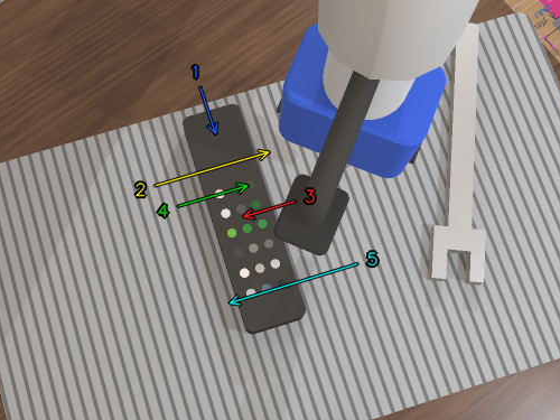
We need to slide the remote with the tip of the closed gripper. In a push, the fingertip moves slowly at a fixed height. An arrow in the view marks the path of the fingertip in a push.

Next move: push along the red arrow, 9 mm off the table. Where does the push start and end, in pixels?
From (295, 201) to (244, 216)

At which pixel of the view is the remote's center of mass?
(242, 217)

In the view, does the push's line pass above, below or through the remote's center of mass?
Through it

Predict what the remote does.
It slides along with almost no turn.
